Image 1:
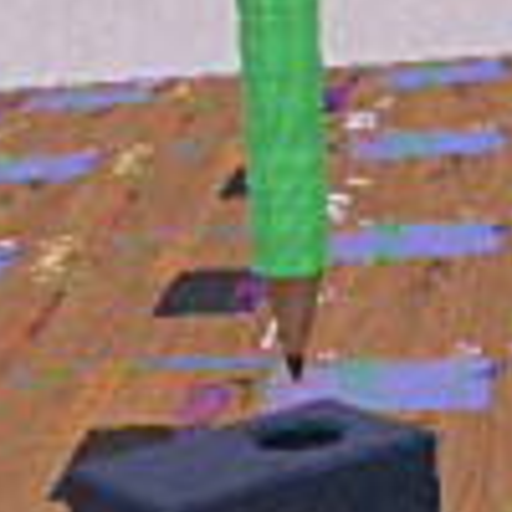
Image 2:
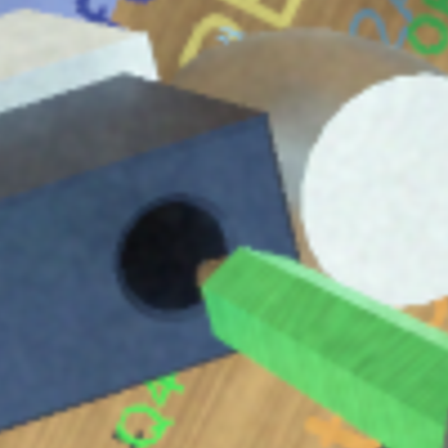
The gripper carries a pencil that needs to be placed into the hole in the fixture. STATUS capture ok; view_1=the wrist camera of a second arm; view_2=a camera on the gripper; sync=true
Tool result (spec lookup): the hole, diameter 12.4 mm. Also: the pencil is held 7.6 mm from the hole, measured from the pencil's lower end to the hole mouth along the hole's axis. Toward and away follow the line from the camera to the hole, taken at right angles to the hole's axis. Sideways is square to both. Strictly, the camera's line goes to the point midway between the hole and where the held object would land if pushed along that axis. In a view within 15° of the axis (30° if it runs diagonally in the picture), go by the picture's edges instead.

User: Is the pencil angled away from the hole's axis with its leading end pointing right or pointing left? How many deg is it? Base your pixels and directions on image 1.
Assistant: 0.3 deg left

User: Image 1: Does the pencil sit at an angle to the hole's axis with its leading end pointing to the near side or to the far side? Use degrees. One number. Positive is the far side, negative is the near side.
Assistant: -0.2

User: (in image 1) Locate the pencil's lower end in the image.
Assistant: [296, 379]

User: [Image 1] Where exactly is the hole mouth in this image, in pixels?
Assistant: [298, 433]

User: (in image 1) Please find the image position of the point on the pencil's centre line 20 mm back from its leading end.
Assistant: [289, 230]

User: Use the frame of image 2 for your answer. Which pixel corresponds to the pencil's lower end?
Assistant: [200, 269]

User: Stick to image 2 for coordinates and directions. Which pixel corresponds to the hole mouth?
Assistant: [177, 258]

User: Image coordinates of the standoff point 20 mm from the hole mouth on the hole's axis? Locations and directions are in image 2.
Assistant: [238, 294]

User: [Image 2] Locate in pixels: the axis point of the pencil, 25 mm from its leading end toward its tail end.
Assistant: [287, 316]

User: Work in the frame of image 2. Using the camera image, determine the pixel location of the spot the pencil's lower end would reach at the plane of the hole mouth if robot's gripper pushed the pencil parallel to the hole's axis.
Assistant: [179, 256]

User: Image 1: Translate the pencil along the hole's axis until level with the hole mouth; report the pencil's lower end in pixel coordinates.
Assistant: [299, 433]
